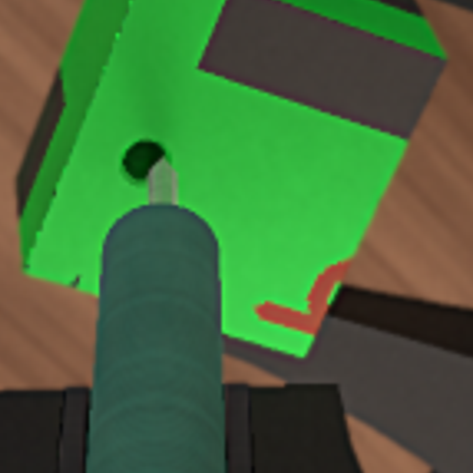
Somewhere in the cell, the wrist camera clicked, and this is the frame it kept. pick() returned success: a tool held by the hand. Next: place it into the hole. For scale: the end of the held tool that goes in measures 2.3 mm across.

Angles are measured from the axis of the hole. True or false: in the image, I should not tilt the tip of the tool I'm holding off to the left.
False
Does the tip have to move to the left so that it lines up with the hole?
yes
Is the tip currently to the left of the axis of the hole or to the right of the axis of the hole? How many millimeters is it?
right, 1.4 mm
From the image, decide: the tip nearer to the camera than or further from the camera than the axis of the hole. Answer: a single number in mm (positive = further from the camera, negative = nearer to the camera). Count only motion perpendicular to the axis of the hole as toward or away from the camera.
-0.1
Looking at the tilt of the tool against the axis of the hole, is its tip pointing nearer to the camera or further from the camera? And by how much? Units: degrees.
further, 1.4°
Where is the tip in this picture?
[163, 159]
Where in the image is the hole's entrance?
[145, 162]
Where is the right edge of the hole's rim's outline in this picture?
[167, 158]
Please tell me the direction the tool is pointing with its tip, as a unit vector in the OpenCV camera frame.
[-0.01, -0.54, 0.84]
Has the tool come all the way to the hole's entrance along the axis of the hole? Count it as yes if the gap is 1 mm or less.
yes
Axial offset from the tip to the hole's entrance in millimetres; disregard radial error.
0.2 mm
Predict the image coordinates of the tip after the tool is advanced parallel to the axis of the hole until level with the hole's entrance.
[162, 158]
